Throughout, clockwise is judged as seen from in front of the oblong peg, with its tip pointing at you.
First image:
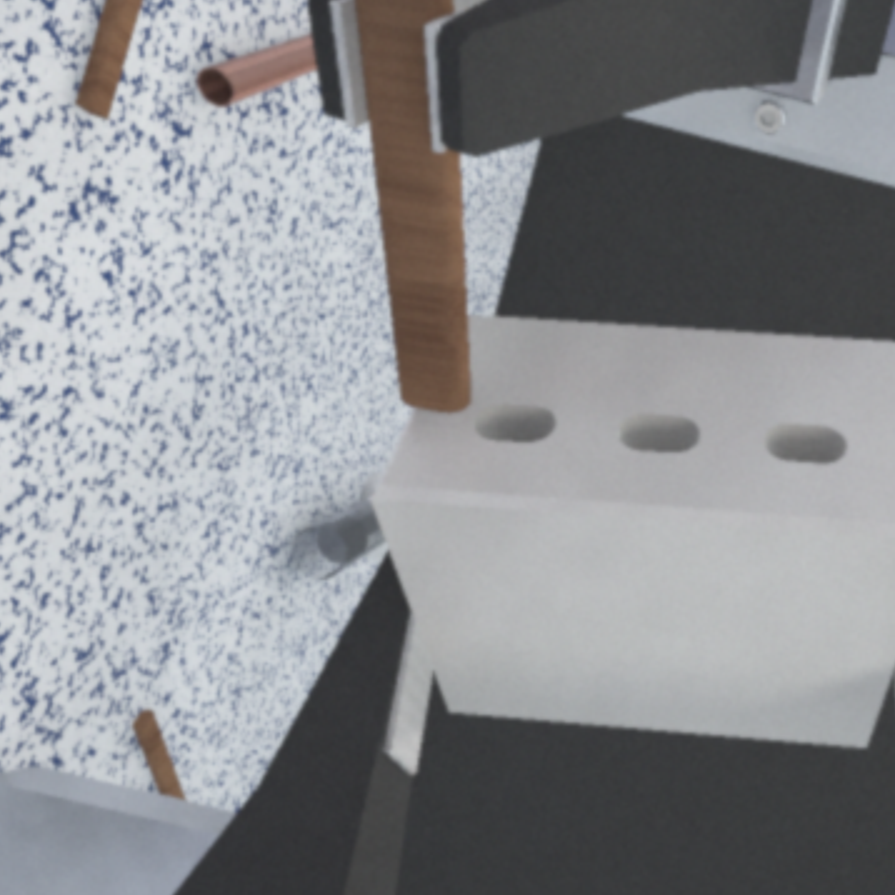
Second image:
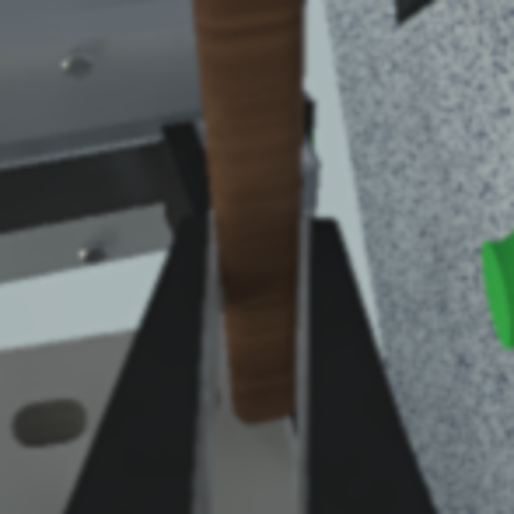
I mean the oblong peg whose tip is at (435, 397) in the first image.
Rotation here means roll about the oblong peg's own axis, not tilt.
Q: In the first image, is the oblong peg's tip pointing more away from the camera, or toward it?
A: Away
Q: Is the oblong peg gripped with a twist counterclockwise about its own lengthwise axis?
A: No
